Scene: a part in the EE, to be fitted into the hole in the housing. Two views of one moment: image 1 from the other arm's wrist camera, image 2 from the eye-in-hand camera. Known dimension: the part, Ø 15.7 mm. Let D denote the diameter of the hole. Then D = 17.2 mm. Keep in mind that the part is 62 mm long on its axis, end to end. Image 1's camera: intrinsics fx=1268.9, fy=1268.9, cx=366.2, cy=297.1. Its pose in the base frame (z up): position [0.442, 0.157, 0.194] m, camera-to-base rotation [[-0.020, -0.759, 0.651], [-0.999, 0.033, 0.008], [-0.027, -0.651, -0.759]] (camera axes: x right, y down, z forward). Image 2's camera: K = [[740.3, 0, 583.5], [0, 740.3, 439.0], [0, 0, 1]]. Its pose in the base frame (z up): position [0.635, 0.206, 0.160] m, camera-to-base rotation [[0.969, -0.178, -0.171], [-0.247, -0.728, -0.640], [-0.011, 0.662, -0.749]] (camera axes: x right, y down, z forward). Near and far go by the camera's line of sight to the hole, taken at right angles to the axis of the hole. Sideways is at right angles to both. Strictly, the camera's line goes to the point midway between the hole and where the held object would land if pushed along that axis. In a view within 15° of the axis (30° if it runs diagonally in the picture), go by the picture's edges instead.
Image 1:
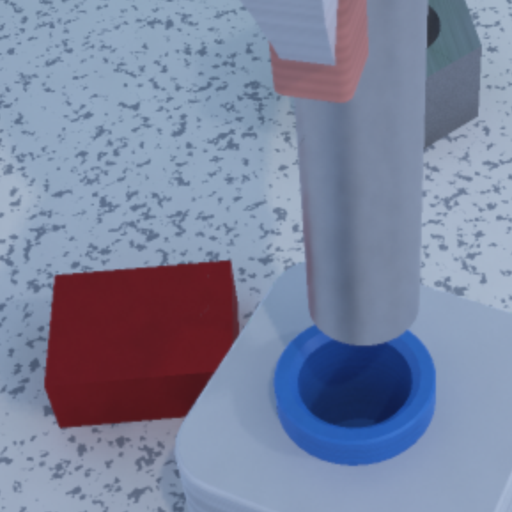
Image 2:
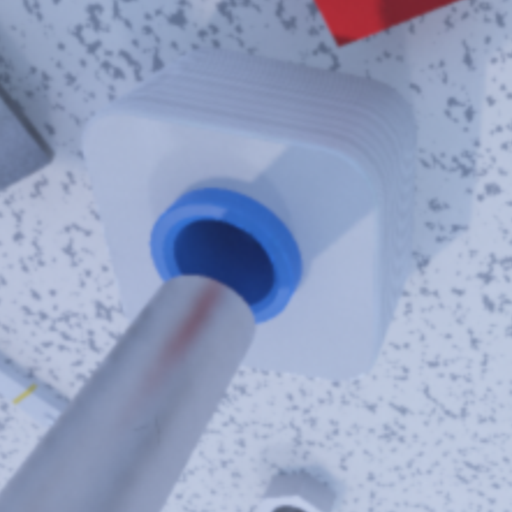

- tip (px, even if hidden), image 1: (364, 312)
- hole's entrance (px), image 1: (354, 375)
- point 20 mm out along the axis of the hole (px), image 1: (349, 287)
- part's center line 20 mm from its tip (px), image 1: (362, 210)
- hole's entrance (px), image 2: (222, 268)
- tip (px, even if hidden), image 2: (209, 311)
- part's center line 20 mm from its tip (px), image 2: (161, 386)
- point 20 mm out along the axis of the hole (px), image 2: (173, 330)
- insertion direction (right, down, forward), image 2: [0.01, -0.66, 0.75]
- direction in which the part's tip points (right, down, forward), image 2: [-0.03, -0.67, 0.74]
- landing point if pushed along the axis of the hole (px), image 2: (236, 274)
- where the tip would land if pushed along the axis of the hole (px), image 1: (366, 365)

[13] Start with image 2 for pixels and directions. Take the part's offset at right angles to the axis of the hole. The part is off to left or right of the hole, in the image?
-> Right

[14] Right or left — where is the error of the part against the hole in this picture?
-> Right

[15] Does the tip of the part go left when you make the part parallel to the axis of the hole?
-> no

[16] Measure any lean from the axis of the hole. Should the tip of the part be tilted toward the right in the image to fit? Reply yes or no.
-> yes
